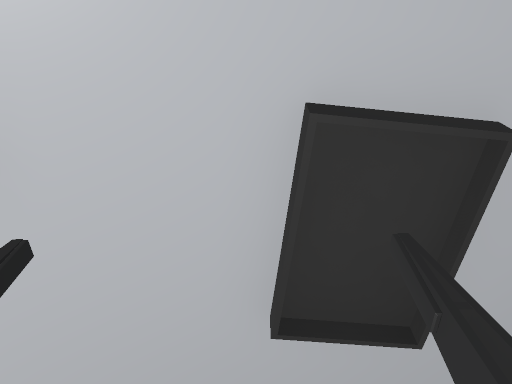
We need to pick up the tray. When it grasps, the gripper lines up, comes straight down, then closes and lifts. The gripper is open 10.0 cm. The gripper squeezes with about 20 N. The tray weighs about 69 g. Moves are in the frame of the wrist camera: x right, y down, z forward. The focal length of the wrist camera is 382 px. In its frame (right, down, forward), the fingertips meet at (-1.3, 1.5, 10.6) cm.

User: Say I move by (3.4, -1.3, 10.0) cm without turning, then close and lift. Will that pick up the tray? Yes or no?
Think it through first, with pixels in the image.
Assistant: Open fingertips: (203, 195) and (388, 192)
Their height above the table: 1.1 cm
Way in: clear.
The fingers overlap it by 0.7 cm from their tips.
Width at the pads: 0.4 cm
Once gripped, the pads press on it head-on.
Weight: about 69 g
Center of mass: (369, 238), 5.7 cm horizontally from the middle of where it's gripped
The pads can hold that.
Answer: Yes
